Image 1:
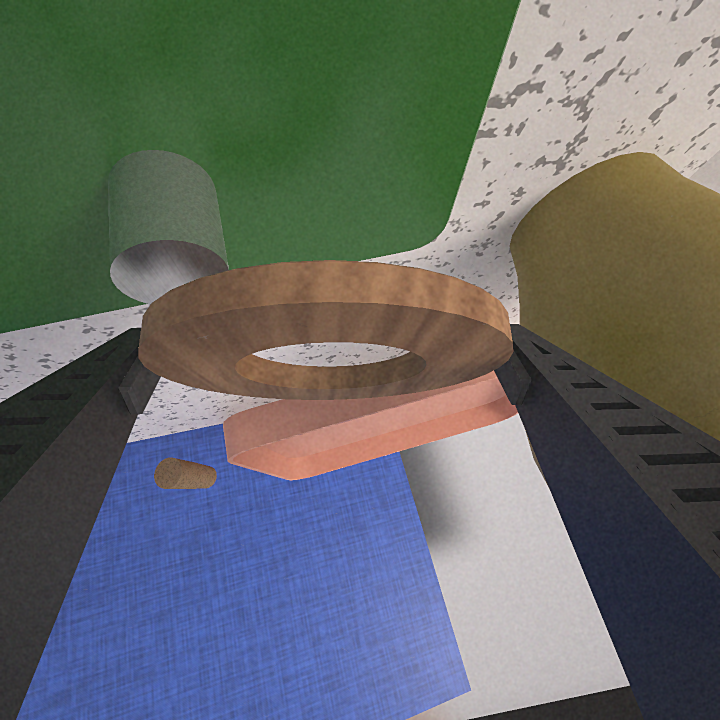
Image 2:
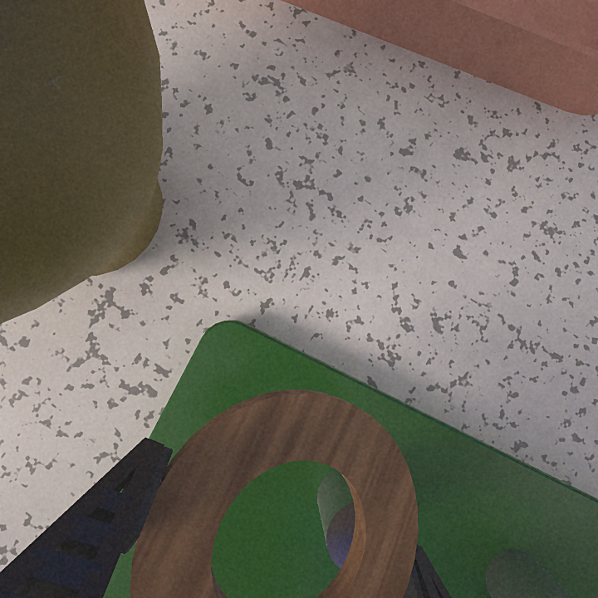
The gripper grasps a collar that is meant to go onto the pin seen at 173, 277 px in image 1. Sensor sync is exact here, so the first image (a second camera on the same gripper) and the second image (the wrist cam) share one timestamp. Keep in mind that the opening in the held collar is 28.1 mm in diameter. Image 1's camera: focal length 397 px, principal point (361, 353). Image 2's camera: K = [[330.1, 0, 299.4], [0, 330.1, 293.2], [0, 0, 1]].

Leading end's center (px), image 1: (332, 343)
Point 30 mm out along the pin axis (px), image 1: (192, 470)
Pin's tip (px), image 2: (361, 538)
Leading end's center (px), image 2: (287, 530)
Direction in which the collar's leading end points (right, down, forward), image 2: [-0.32, 0.09, 0.94]
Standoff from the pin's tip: 16 mm
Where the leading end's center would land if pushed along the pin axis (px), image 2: (285, 487)
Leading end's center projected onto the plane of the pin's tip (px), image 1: (310, 261)
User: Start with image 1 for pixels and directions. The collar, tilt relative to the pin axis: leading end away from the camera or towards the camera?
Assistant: Towards
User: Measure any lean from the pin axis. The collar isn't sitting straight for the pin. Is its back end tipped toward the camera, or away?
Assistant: Away
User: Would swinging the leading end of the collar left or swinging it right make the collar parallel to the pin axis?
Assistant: Left
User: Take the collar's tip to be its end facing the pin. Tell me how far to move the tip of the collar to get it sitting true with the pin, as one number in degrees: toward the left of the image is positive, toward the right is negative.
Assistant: 12°
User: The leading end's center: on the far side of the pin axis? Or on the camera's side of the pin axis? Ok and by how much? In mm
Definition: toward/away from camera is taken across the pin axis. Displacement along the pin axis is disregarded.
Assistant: 0 mm
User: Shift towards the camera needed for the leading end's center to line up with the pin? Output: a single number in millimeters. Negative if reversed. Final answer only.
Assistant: 0
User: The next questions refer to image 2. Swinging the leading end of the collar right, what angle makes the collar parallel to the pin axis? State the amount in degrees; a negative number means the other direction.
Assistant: 15
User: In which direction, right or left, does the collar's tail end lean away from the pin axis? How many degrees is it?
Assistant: Right, 15 deg
